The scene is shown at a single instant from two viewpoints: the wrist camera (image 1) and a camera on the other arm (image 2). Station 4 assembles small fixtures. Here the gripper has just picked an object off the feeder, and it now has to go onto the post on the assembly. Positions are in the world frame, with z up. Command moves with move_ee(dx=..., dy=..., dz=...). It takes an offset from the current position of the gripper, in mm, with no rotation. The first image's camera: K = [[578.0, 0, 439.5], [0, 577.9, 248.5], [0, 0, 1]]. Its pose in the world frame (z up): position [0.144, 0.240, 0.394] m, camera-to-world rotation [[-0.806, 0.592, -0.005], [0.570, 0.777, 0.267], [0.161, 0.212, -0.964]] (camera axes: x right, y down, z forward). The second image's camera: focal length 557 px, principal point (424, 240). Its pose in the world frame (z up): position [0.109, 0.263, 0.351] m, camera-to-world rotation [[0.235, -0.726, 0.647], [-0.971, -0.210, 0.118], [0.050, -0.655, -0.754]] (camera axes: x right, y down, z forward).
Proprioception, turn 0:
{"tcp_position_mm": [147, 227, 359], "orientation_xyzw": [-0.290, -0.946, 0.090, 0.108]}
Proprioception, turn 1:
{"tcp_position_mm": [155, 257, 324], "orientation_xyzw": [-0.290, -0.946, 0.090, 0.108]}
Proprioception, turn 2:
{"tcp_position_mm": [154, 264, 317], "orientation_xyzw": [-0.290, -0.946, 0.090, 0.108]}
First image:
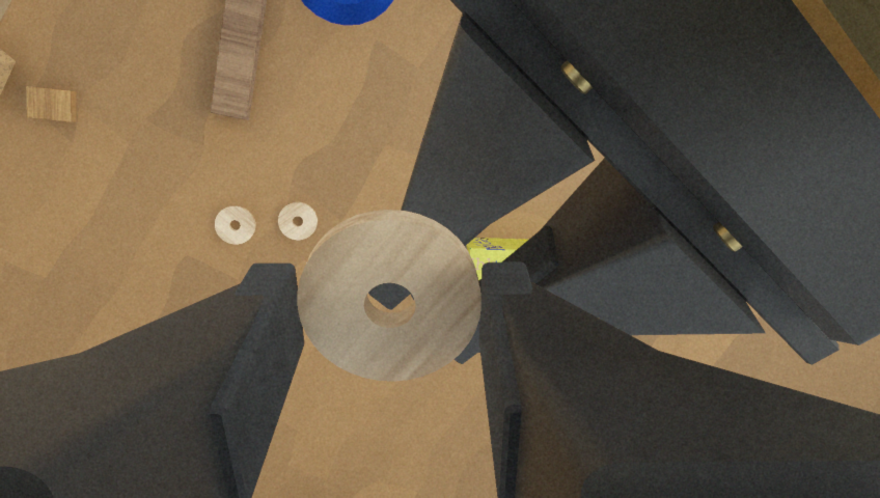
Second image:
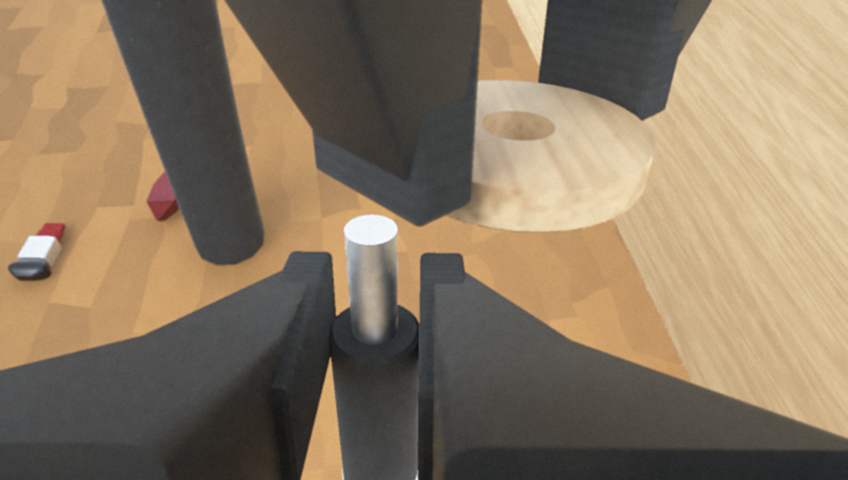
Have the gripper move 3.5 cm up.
move_ee(dx=0, dy=0, dz=35)

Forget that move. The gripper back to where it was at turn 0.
move_ee(dx=-7, dy=-37, dz=42)
